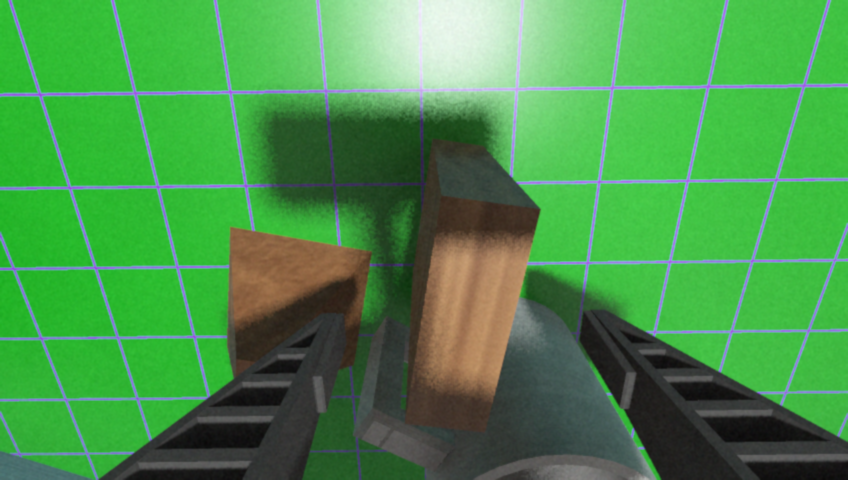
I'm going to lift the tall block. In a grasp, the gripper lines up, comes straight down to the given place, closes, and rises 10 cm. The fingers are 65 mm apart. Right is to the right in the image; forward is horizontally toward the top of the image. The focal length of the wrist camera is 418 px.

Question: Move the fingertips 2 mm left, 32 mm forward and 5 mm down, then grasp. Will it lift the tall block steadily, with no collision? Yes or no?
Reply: Yes

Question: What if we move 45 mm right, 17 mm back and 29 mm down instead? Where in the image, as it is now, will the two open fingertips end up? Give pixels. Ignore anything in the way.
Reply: (488, 322) and (671, 320)

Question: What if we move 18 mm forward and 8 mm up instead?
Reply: (334, 281) and (602, 277)

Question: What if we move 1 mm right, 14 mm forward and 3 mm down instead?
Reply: (349, 276) and (589, 273)

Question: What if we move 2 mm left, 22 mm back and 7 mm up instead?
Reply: (338, 411) and (571, 408)
